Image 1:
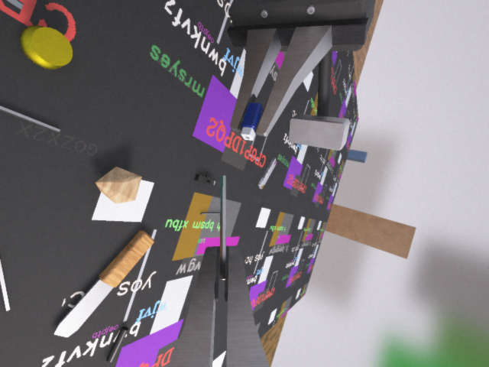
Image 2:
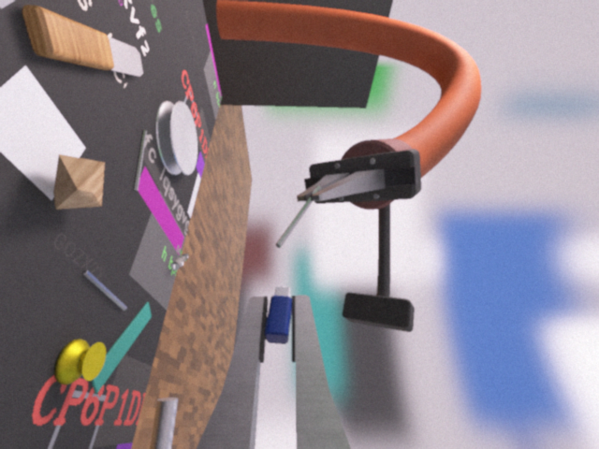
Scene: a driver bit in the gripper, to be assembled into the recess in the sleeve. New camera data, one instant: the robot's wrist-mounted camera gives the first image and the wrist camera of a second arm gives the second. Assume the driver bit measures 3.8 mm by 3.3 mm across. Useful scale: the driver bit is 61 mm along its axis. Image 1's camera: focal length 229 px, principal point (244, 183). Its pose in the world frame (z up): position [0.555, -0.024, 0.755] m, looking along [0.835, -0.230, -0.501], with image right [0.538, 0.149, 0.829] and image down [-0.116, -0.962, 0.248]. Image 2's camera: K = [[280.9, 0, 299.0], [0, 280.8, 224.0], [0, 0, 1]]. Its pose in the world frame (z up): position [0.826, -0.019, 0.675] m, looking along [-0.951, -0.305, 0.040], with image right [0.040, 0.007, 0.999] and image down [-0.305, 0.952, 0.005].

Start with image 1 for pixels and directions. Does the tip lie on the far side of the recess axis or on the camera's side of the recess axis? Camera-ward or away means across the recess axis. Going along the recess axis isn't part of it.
Far side
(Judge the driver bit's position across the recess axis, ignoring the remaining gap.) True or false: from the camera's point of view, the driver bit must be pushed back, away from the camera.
False
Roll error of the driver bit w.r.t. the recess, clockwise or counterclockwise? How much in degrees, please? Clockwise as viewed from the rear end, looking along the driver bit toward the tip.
Unclear from this view: somewhere between 50° clockwise and 10° clockwise. A closer look or another angle would help.
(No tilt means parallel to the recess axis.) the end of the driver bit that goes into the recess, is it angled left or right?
left
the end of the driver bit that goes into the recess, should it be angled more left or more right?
right
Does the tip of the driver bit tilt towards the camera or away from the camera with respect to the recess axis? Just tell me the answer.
Away
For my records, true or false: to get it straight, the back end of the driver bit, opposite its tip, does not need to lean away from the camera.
False
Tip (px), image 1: (223, 176)
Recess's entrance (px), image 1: (247, 137)
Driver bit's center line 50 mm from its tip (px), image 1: (223, 257)
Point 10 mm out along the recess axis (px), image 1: (242, 151)
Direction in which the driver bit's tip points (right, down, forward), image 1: [-0.03, -0.92, 0.39]
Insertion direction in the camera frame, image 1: [0.29, -0.93, 0.23]
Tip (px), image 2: (278, 246)
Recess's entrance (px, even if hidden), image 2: (283, 290)
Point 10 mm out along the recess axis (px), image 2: (285, 273)
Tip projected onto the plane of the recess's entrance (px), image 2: (269, 291)
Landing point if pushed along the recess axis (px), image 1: (236, 135)
